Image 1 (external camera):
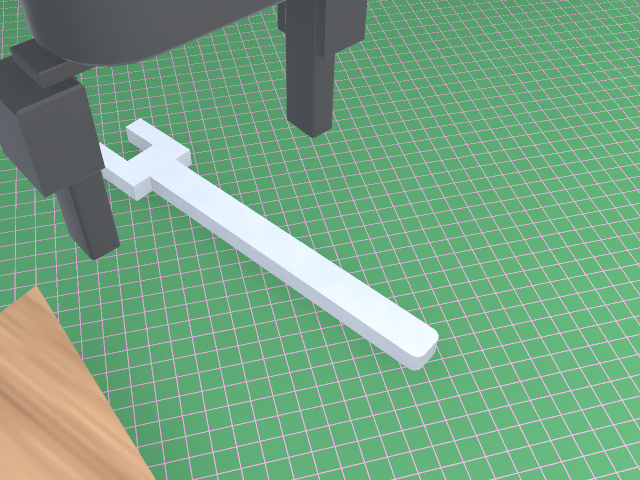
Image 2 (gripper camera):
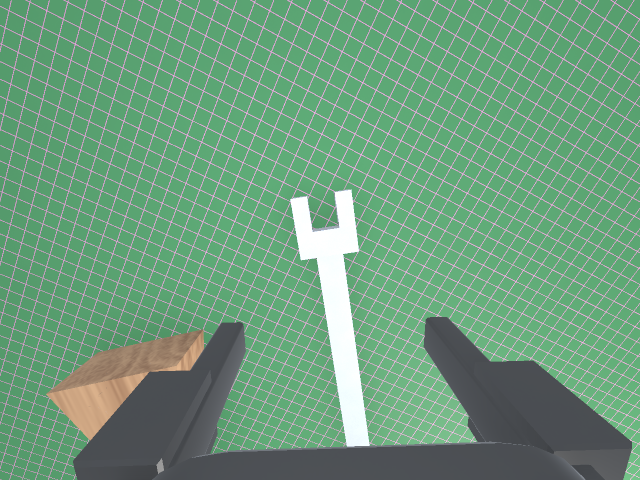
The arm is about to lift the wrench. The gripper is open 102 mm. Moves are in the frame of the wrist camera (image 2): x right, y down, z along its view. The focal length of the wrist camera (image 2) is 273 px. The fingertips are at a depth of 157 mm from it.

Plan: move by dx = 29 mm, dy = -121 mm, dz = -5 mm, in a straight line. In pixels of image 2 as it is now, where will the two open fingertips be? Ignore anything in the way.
(295, 119) and (478, 117)

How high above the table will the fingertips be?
10 mm

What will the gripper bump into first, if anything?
Nothing

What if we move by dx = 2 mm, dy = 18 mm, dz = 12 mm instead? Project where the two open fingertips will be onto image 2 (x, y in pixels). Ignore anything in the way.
(254, 359) and (419, 355)

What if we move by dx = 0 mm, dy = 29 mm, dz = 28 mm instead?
(256, 364) and (407, 360)

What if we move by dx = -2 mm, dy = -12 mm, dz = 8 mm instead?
(245, 312) and (414, 308)

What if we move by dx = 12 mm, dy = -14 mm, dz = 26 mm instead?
(275, 301) and (427, 297)

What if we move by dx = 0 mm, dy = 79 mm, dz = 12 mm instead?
(250, 458) and (416, 452)

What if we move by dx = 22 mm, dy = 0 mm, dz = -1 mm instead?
(284, 337) and (463, 332)
